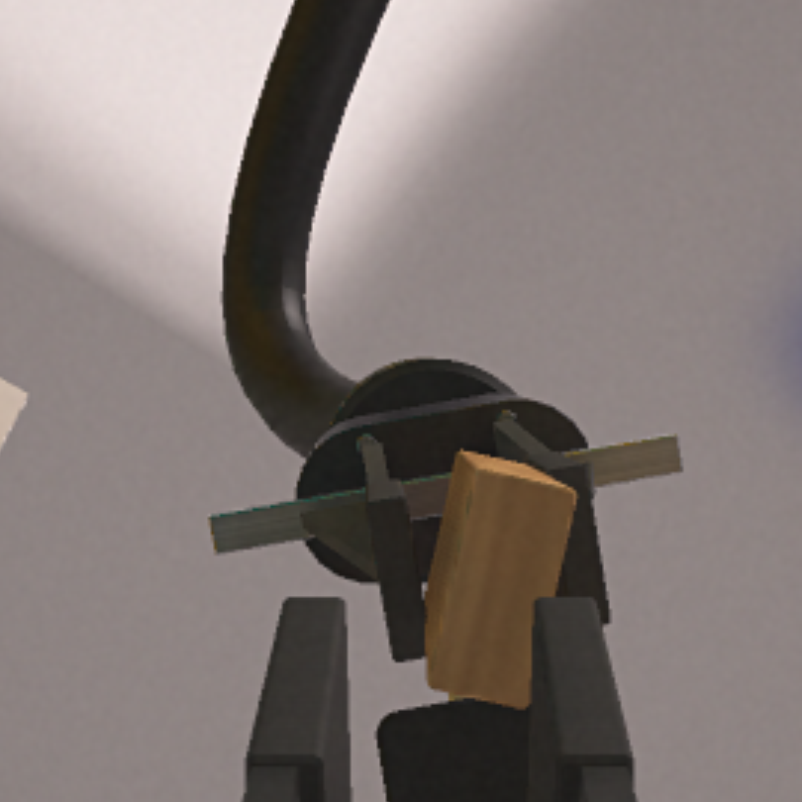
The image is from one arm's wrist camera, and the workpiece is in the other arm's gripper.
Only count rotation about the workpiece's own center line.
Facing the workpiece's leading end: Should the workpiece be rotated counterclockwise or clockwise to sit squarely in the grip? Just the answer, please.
Counterclockwise
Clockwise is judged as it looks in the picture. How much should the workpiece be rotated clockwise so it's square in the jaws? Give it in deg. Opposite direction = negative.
-22
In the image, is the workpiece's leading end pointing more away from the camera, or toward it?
Toward
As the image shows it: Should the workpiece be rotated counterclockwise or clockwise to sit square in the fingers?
Counterclockwise
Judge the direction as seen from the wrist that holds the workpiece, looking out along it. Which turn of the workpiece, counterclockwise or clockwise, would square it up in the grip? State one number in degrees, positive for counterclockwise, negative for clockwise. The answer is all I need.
-22
